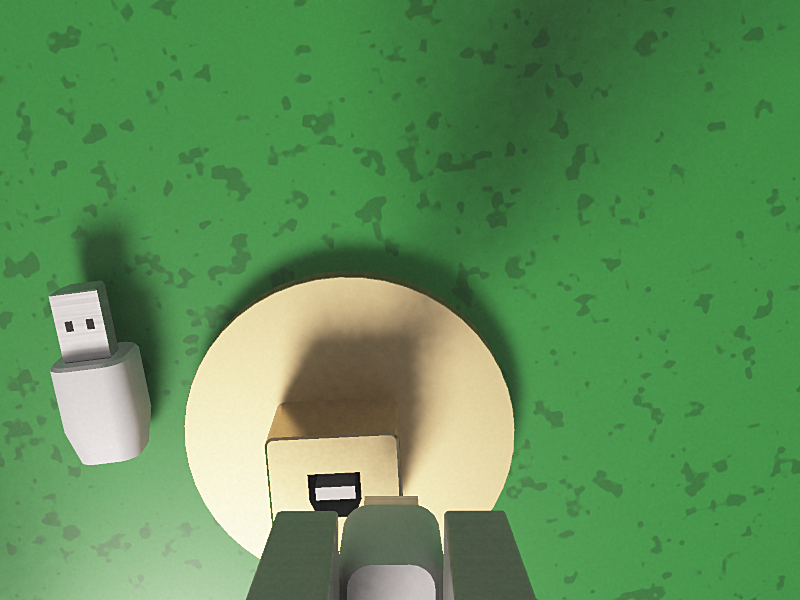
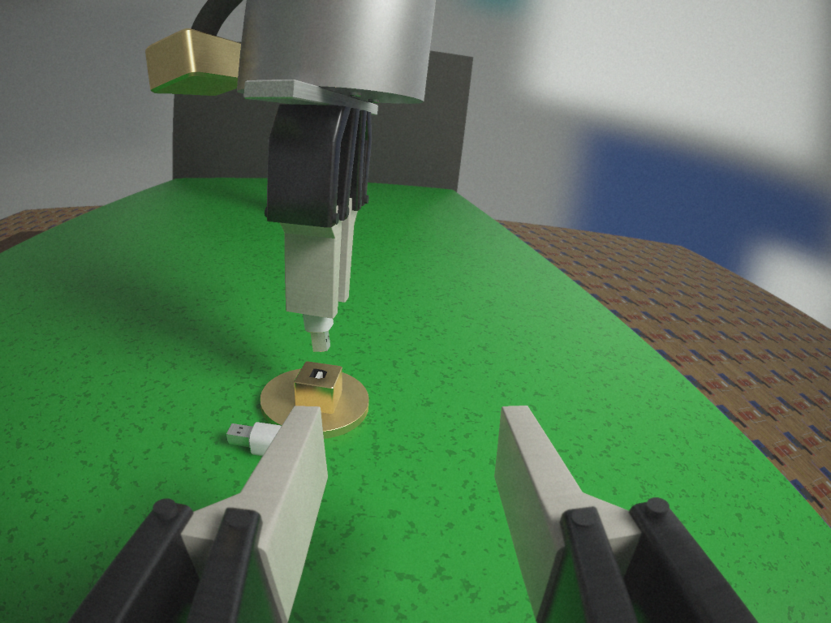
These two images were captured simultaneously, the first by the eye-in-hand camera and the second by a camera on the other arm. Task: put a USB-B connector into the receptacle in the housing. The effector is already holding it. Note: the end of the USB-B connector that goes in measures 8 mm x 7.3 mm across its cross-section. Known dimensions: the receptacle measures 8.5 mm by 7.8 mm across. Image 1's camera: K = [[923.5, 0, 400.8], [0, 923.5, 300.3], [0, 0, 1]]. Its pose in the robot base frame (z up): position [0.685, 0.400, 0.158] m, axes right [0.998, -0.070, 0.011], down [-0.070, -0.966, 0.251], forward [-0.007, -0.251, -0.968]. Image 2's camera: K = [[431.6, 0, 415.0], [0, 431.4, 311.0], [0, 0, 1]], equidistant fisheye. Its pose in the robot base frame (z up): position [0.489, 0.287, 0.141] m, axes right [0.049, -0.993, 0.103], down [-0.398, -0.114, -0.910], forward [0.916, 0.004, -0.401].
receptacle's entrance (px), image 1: [335, 495]
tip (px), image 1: [391, 518]
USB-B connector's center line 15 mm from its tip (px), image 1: [391, 557]
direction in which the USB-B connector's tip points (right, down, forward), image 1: [-0.01, -0.11, 0.99]
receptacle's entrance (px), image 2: [318, 373]
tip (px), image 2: [322, 348]
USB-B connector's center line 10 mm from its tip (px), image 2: [319, 331]
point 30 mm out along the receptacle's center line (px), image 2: [318, 320]
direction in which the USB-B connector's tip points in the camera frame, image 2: [0.03, 0.92, 0.39]
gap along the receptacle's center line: 10 mm
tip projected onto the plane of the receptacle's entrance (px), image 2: [322, 364]
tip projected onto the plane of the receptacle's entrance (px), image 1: [391, 489]

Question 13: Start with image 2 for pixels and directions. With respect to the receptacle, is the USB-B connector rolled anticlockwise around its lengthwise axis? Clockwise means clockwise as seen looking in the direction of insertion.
no

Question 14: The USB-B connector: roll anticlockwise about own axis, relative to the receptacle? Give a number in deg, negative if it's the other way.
-3

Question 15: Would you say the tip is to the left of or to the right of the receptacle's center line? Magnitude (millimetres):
2 mm right

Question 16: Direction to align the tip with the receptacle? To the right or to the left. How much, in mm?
2 mm left

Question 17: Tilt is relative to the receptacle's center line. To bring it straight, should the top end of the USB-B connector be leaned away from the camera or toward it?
Lean it 2 degrees toward the camera.

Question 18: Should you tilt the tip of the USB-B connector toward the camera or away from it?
away

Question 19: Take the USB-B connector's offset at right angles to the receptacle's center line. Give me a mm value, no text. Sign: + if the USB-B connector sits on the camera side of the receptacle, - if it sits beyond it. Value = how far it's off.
-9

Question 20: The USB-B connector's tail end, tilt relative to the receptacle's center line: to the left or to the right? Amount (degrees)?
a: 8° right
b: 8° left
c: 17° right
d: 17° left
b

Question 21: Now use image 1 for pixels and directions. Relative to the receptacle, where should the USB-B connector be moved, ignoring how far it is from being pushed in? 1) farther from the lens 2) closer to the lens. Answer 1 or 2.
1

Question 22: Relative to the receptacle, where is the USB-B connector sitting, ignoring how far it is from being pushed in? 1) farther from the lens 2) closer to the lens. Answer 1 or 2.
2
